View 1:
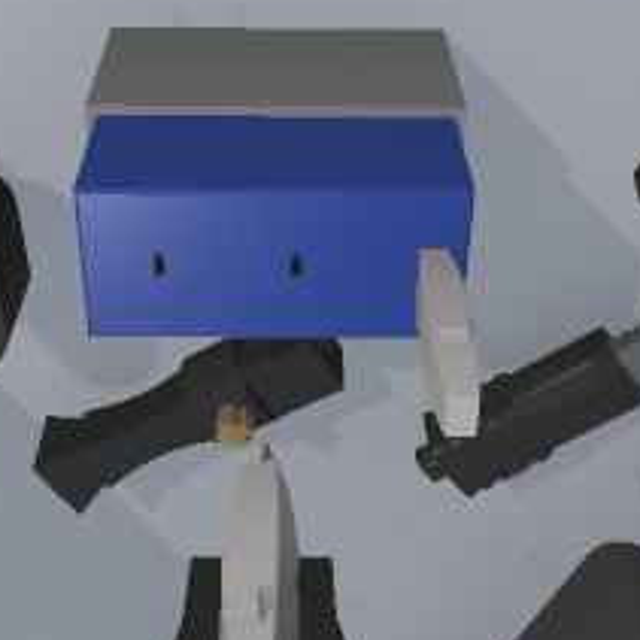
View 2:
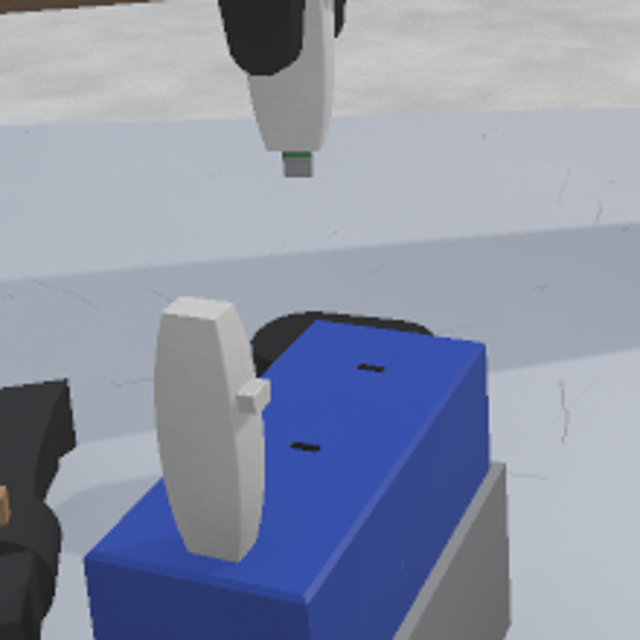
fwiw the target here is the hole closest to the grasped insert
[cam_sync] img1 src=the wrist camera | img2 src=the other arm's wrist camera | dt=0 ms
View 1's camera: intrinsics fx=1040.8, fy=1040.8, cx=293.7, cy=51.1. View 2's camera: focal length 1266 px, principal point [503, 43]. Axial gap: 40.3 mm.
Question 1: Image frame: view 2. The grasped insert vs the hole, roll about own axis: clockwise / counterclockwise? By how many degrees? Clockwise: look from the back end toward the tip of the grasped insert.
Unclear from this view: probably between 2° counterclockwise and 32° counterclockwise. I'd look again from closer, or from another side.

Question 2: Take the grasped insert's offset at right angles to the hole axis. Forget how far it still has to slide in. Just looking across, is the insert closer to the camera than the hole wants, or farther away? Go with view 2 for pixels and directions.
farther away

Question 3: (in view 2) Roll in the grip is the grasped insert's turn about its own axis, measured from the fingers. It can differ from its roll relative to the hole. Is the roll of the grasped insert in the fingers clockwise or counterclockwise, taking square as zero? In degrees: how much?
Unclear from this view: somewhere between 4° counterclockwise and 35° counterclockwise. I'd look again from closer, or from another side.

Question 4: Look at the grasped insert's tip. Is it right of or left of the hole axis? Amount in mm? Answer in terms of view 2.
Right, 2.1 mm

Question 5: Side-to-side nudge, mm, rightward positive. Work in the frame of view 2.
-2.1 mm

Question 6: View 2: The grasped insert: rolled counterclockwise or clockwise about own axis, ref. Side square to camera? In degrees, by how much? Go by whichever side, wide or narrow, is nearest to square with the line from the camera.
Can't tell exactly from this view: probably between 41° clockwise and 2° counterclockwise. I'd look again from closer, or from another side.
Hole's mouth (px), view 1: [296, 265]
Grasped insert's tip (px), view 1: [268, 453]
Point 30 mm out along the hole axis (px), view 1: [297, 397]
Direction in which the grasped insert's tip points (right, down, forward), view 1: [0.02, -0.45, 0.89]
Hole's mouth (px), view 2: [305, 446]
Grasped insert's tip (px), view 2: [298, 176]
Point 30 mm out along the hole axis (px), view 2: [289, 256]
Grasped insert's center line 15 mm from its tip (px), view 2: [291, 73]
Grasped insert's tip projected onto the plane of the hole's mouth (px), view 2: [318, 432]
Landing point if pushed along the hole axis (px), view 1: [272, 264]
